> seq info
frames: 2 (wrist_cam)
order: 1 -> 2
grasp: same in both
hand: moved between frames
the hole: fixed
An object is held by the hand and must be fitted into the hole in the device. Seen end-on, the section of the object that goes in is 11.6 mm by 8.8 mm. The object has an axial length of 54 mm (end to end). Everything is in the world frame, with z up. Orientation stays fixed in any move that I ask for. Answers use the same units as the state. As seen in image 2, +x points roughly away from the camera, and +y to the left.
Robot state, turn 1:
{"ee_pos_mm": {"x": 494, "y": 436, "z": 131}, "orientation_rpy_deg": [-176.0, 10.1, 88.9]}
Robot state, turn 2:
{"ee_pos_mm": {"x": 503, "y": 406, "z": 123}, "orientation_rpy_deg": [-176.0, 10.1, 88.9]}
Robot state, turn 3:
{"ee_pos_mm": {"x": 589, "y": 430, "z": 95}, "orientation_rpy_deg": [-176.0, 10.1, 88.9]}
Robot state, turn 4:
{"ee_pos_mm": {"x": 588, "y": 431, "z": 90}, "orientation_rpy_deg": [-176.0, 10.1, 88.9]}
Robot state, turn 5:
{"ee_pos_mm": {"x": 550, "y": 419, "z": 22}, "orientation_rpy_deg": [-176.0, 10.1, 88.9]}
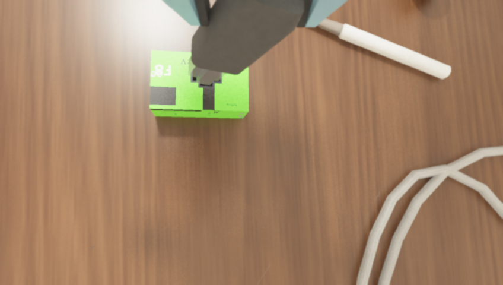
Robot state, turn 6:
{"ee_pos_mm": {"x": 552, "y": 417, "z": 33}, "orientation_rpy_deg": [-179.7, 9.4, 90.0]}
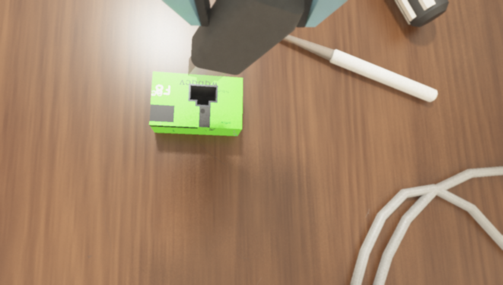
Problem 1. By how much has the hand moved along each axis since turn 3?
{"x": -37, "y": -13, "z": -62}
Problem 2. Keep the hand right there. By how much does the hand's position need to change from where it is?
{"x": 0, "y": 0, "z": 0}
